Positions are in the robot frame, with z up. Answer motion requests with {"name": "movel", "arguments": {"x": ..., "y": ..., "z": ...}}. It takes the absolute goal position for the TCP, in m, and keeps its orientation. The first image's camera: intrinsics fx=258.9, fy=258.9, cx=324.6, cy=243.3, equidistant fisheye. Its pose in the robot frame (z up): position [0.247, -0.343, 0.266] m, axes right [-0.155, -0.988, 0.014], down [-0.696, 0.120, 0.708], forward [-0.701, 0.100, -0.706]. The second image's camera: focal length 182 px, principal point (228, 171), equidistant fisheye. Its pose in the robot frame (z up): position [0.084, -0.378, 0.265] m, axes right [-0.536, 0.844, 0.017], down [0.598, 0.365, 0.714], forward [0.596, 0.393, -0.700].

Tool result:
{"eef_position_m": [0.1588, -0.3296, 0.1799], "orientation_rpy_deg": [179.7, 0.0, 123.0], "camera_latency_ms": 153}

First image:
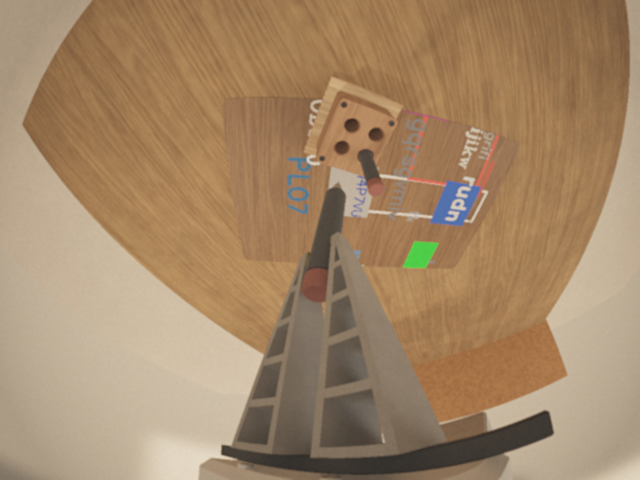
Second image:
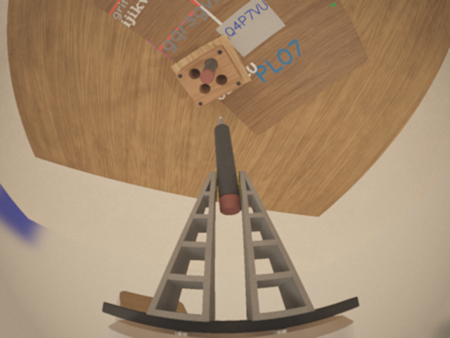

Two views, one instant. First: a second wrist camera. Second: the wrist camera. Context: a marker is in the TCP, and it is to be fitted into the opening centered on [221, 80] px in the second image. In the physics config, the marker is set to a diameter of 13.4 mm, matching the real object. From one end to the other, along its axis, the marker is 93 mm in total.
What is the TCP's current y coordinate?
-0.3296
